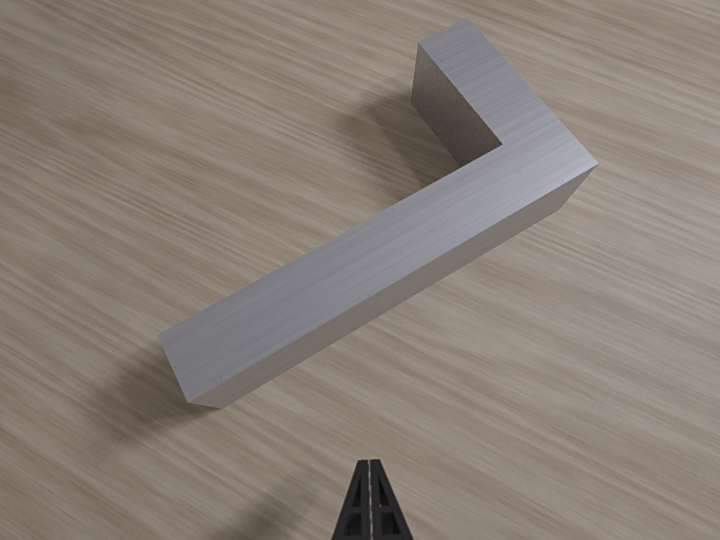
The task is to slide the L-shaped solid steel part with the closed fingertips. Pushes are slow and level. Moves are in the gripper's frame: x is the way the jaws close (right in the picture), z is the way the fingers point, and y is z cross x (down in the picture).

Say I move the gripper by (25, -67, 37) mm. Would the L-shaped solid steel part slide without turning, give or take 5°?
Yes.
